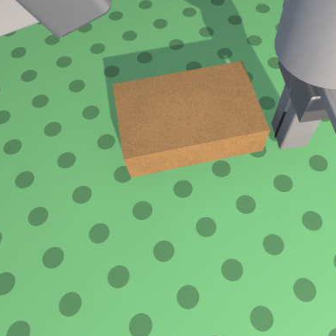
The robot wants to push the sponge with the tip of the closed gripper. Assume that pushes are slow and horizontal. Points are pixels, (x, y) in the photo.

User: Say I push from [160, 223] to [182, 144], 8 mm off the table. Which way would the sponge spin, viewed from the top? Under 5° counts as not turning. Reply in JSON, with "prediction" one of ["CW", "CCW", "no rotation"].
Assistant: {"prediction": "no rotation"}
